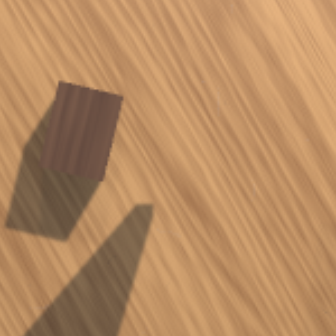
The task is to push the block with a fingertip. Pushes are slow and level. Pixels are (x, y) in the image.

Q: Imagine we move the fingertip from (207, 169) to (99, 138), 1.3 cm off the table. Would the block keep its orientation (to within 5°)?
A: Yes
